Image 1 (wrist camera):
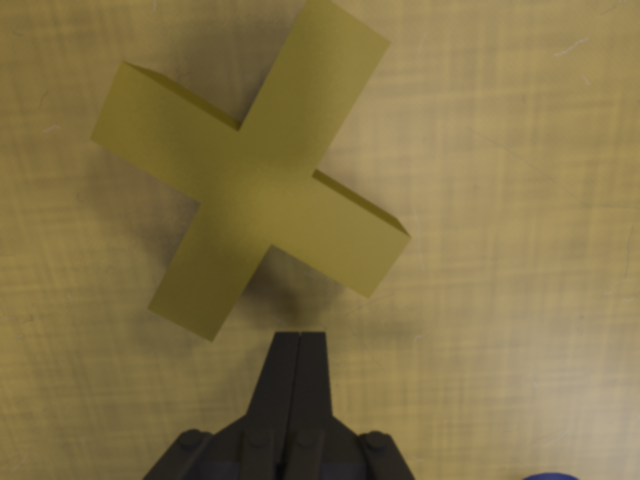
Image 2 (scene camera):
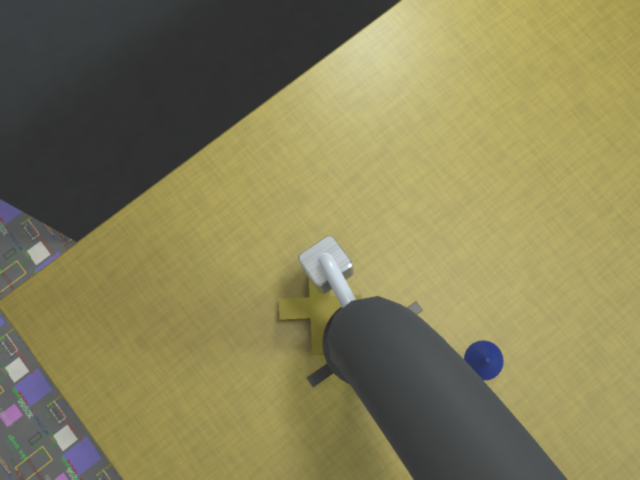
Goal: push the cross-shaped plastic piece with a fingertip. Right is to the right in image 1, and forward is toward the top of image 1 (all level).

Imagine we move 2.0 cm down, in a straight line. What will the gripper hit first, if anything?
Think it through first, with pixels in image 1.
Path of the gripper's tip: (300, 349) to (304, 320)
Height above the table: 1.0 cm to -1.1 cm
After 1.0 cm, a finger hits the table at (301, 318).
Answer: The table
